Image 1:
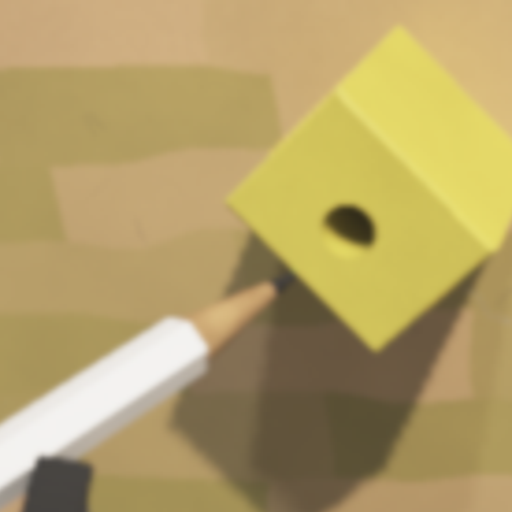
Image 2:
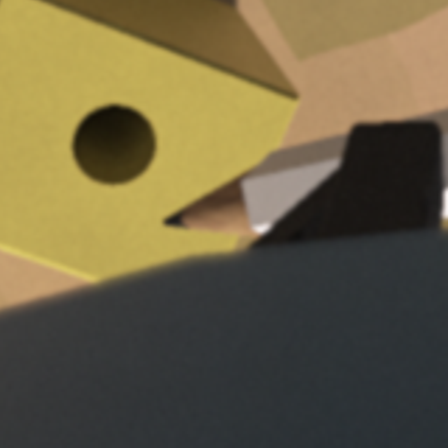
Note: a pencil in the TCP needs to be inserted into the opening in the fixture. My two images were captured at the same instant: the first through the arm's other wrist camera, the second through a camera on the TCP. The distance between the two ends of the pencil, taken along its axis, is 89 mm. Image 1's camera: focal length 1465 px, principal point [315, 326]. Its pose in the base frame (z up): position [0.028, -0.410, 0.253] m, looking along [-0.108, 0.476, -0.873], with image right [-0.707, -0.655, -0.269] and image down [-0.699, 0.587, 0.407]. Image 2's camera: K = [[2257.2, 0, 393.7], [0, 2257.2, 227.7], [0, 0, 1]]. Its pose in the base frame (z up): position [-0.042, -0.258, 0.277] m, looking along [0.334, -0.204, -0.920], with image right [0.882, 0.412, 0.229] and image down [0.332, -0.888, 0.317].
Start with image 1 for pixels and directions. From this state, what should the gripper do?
Tilt the pencil's tail end 30° right and 13° toward the top of the picture, pivoting on its leading end. Shift the pencil 2 mm right and 2 mm toward the bottom of the picture. Then guide it straight in.
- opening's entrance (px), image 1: [348, 231]
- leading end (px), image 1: [295, 274]
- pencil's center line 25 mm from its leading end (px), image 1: [163, 360]
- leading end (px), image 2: [166, 222]
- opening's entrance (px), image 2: [114, 144]
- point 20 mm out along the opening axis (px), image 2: [137, 201]
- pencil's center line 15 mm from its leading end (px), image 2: [247, 205]
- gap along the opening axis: 23 mm
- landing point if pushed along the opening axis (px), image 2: [137, 154]
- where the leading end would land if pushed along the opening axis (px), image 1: [336, 218]
